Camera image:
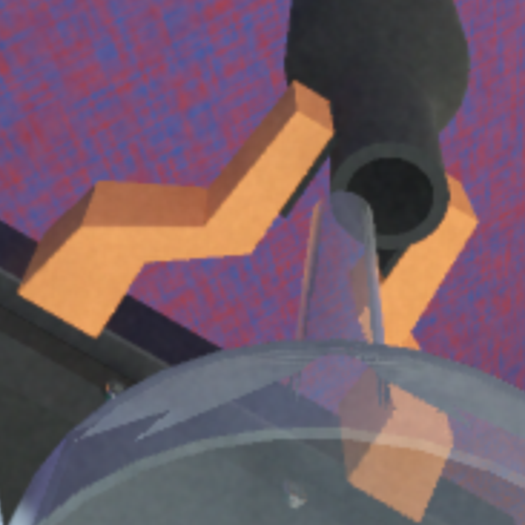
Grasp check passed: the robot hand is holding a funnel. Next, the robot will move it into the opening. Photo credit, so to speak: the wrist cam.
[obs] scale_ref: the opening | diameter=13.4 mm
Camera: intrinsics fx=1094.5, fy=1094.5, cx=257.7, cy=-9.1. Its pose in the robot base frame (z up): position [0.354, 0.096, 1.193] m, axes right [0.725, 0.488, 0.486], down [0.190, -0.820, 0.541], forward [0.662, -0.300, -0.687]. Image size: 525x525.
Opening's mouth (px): [389, 196]
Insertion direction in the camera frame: [0.07, -0.31, 0.95]
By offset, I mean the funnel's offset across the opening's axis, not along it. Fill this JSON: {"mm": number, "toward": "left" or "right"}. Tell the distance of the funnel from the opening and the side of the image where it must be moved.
{"mm": 7, "toward": "right"}
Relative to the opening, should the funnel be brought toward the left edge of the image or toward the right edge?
It should be brought toward the right edge.
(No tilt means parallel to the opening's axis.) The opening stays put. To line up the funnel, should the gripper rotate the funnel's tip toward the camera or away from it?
Rotate the tip 3° toward the camera.
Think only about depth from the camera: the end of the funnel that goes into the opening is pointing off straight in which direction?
Away from the camera
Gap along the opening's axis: 11 mm
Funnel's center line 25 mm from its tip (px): [340, 313]
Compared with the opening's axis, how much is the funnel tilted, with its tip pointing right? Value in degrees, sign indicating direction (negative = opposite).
1
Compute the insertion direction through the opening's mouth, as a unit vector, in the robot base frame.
[0.62, 0.00, -0.79]
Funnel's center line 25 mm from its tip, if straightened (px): [343, 323]
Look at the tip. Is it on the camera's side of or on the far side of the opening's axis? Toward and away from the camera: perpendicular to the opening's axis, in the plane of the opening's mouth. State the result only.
Camera's side
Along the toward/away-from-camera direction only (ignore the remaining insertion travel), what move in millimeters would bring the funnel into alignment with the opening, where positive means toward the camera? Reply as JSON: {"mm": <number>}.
{"mm": -3}
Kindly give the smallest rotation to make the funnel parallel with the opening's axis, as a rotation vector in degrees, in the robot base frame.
[2, 2, 1]
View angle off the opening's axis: 29°
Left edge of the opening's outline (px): [345, 198]
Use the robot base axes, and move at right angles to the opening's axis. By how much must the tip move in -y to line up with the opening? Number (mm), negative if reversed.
-2
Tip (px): [342, 219]
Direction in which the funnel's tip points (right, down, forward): [0.08, -0.26, 0.96]
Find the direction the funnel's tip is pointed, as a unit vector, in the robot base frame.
[0.65, -0.04, -0.76]
